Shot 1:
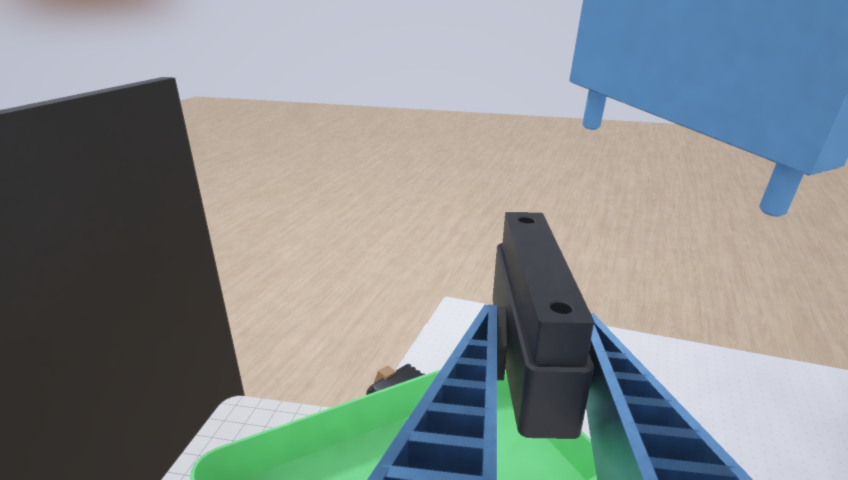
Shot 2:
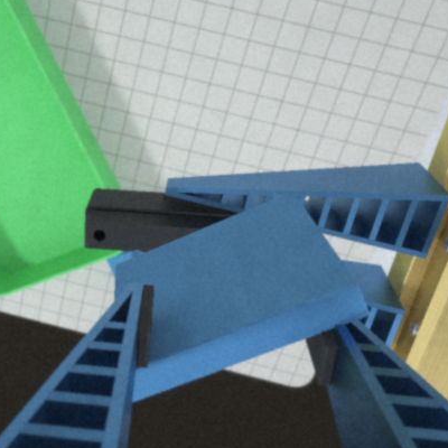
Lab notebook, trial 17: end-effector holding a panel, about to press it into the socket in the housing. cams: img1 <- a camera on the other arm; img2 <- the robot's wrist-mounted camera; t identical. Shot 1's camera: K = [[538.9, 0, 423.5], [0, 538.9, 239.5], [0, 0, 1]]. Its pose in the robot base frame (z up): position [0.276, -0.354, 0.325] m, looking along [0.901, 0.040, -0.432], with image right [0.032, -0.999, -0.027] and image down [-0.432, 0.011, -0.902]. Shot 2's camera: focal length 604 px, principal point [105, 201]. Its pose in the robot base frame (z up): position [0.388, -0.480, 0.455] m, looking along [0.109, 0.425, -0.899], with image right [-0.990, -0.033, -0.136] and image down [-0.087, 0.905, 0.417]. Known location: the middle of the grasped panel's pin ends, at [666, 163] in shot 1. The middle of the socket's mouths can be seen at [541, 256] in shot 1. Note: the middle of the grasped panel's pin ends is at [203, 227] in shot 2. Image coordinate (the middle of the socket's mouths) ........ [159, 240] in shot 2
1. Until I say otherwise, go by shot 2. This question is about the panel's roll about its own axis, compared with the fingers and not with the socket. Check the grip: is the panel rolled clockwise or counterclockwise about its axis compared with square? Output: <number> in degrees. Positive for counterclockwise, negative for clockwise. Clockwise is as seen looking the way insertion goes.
+27
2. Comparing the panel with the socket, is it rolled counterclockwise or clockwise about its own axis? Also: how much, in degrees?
27 degrees counterclockwise
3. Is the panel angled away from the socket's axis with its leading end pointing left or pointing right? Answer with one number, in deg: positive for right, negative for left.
-5
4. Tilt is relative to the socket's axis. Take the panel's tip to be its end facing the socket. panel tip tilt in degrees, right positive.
-5
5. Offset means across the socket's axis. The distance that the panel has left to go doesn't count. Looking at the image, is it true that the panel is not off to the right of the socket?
No
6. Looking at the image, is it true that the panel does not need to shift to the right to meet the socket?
Yes
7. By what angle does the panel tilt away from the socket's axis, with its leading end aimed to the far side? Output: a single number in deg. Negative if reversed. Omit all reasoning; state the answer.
+1
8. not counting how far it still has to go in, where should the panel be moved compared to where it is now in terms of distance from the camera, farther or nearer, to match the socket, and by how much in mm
farther, 18.3 mm
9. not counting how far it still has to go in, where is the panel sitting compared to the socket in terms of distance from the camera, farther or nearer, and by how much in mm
nearer, 18.3 mm
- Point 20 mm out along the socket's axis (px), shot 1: [551, 177]
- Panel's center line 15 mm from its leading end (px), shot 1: [689, 85]
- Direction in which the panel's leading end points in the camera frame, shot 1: [-0.03, 0.85, 0.52]
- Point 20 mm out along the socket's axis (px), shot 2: [157, 266]
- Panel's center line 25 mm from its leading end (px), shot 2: [213, 266]
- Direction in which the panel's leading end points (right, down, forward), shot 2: [0.04, -0.37, 0.93]
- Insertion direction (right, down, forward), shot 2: [0.13, -0.38, 0.92]
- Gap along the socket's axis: 27.9 mm
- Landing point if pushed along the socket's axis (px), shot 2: [201, 193]
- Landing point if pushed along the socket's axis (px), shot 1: [639, 286]
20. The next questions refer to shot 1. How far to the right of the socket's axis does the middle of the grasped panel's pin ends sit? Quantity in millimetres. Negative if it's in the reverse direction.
+22.0
